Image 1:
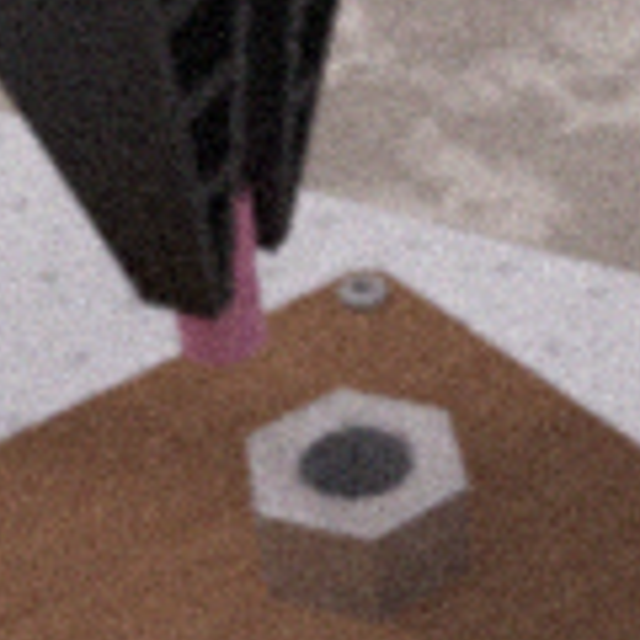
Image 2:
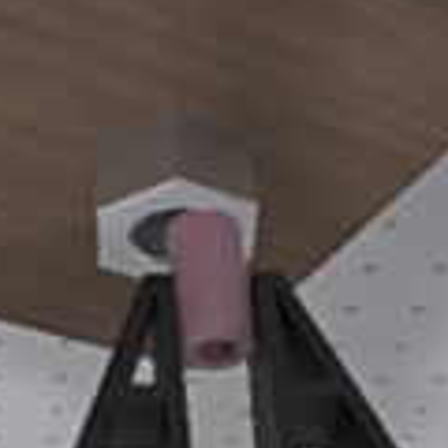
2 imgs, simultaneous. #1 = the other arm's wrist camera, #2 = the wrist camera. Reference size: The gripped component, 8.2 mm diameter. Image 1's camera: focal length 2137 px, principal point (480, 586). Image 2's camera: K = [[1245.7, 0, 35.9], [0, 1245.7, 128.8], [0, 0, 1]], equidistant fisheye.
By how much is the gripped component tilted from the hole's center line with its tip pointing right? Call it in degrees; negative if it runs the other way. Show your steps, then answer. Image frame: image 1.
Tip at (222, 338)
10 mm back along its center line: (208, 247)
If it were straight, that would be at (211, 247)
The difference has a component of 2.9 px left
At about 11.24 px/mm, that's 2.9 / 11.24 = 0.3 mm
Its tail end leans asin(0.3 / 10) = 2° that way, so its tip points right
Answer: 2

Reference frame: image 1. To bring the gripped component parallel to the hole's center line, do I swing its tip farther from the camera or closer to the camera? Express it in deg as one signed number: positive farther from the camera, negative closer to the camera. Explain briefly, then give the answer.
Tip at (222, 338)
10 mm back along its center line: (208, 247)
If it were straight, that would be at (211, 247)
The difference has a component of 1.0 px farther from the camera
At about 6.23 px/mm, that's 1.0 / 6.23 = 0.2 mm
Its tail end leans asin(0.2 / 10) = 1° that way, so its tip points closer to the camera
Answer: 1

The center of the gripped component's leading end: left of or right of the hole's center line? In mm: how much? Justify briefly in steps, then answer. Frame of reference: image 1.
Tip at (222, 338), hole at (355, 457)
Gap along the axis ≈ 9.3 mm
Pushed straight in, it lands at (232, 417)
Its miss has a component of 118.1 px left
Scale that way ≈ 10.63 px/mm
Offset = 118.1 / 10.63 = 11.1 mm
Answer: Left, 11.1 mm

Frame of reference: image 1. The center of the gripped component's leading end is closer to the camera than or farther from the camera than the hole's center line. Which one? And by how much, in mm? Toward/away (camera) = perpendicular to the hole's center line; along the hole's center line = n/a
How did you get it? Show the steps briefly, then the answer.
Image 1: tip at (222, 338), hole at (355, 457)
Image 2: tip at (203, 232), hole at (176, 238)
Let g be the gap along the axis, d the offset away from image 1's camera, and s the offset to the right in image 1
s ≈ -11.1 mm
In image 1 it looks 11.8 mm out along the axis: 0.78 g + 0.63 d + 0.02 s = 11.8
In image 2 it looks 3.0 mm across the axis (right is positive): 0.93 d + 0.38 s = 3.0
Solving: g = 9.1 mm, d = 7.8 mm
Answer: Farther, 7.8 mm

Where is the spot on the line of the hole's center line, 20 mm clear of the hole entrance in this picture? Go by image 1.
(342, 279)

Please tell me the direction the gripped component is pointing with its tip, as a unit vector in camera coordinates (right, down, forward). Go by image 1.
[0.04, 0.74, 0.67]

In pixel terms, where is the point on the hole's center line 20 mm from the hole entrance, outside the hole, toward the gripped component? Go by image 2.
(187, 380)

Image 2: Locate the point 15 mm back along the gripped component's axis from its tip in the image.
(215, 347)

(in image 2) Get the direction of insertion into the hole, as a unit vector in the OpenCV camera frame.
[0.00, -0.75, 0.66]

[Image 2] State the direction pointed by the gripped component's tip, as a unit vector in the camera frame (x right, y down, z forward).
[0.00, -0.73, 0.69]

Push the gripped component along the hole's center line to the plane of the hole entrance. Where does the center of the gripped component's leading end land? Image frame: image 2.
(196, 167)
